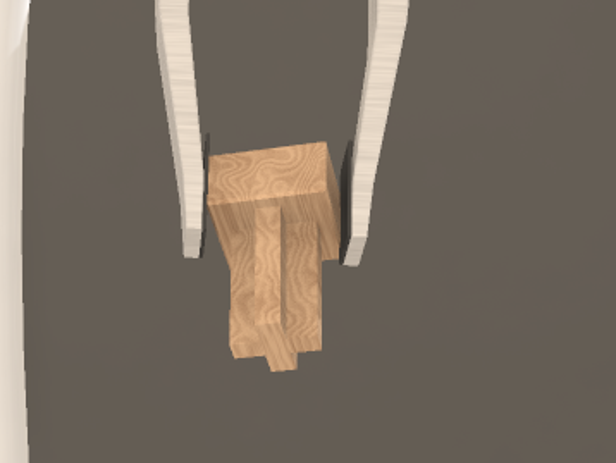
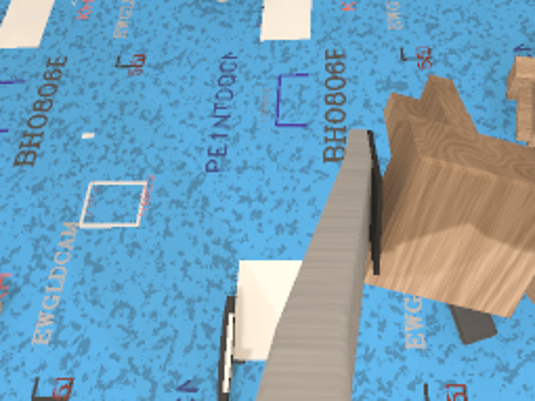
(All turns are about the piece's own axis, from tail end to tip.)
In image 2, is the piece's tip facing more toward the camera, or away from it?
Away
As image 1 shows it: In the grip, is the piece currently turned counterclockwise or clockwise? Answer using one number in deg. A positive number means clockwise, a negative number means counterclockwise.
-16
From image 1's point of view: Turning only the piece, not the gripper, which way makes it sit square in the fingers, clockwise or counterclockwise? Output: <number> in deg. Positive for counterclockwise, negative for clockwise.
-16
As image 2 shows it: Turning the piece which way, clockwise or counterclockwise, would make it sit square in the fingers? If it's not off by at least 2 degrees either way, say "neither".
Counterclockwise
